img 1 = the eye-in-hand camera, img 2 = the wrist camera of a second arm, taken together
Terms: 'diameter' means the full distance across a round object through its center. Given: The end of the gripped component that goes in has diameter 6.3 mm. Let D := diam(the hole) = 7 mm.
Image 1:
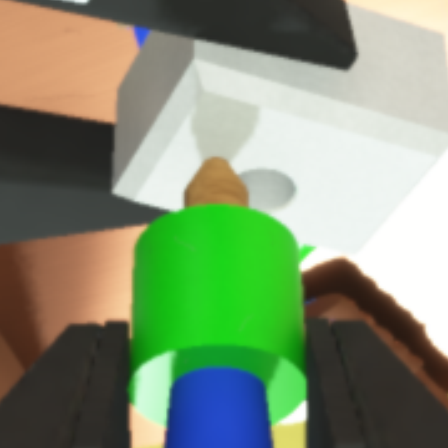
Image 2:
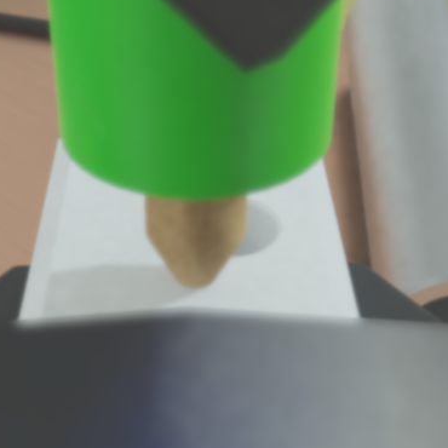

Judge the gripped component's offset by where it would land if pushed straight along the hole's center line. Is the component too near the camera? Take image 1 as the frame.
Yes

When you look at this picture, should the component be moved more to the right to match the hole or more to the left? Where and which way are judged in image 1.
right

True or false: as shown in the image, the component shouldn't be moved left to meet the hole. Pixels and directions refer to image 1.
True
